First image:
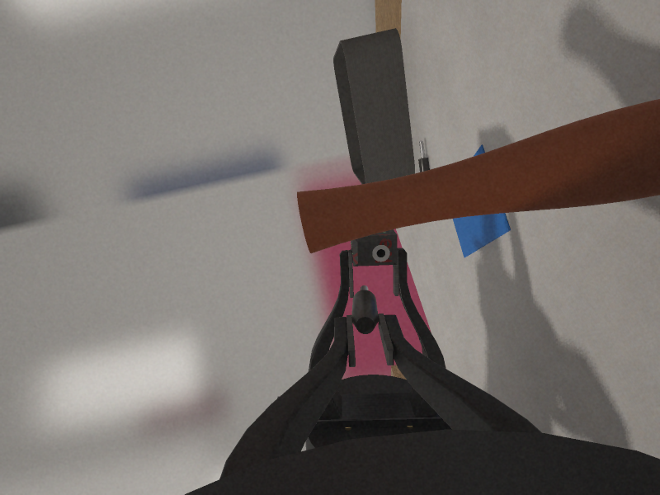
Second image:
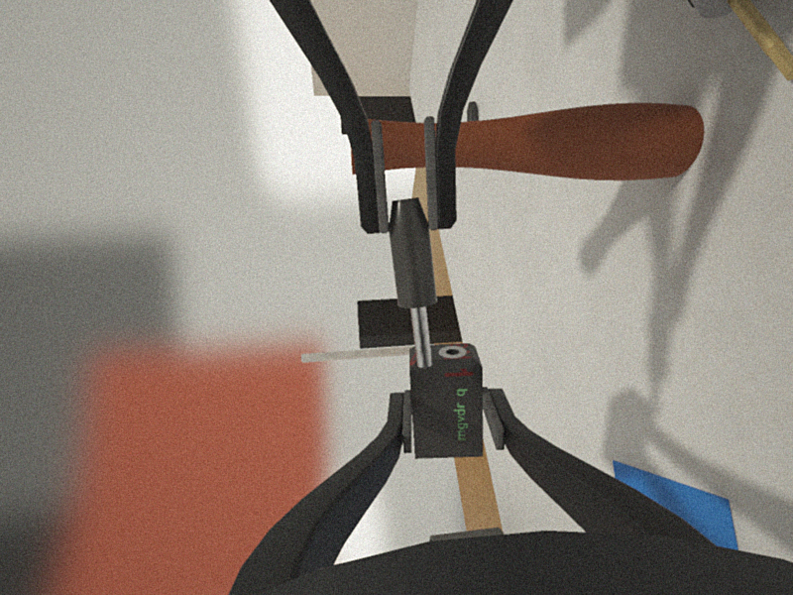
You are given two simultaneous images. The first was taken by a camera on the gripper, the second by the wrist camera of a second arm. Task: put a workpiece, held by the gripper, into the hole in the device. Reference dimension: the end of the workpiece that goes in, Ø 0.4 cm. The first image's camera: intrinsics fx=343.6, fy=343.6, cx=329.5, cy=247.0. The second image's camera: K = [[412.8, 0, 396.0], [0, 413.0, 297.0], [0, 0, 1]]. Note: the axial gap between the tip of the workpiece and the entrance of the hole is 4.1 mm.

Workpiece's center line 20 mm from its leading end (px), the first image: [364, 302]
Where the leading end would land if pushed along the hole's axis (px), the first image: [363, 285]
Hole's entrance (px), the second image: [452, 352]
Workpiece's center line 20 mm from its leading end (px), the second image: [416, 295]
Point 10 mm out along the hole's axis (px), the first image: [383, 259]
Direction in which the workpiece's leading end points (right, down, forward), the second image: [0.13, 0.97, 0.22]
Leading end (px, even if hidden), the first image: [364, 288]
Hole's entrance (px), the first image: [381, 253]
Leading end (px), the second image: [425, 366]
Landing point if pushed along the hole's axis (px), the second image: [425, 380]
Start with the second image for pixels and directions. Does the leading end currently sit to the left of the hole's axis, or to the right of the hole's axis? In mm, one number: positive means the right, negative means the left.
-8
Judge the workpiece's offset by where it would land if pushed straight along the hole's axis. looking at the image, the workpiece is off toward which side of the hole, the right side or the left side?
the left side
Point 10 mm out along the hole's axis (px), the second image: [451, 322]
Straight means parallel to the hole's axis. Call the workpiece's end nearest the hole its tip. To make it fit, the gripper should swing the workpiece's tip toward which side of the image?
Left
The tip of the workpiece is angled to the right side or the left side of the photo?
It is angled to the right side.
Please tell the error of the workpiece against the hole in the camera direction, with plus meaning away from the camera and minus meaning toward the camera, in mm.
-17 mm
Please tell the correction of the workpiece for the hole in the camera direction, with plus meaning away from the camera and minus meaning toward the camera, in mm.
+17 mm
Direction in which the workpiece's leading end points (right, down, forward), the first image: [0.09, -0.18, 0.98]
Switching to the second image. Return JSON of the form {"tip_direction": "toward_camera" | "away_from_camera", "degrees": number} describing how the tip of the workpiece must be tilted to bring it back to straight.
{"tip_direction": "away_from_camera", "degrees": 5}
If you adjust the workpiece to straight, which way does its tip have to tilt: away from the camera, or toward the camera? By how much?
Away from the camera, 5 degrees
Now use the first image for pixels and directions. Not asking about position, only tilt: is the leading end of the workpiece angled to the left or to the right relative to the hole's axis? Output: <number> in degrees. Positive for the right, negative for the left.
2
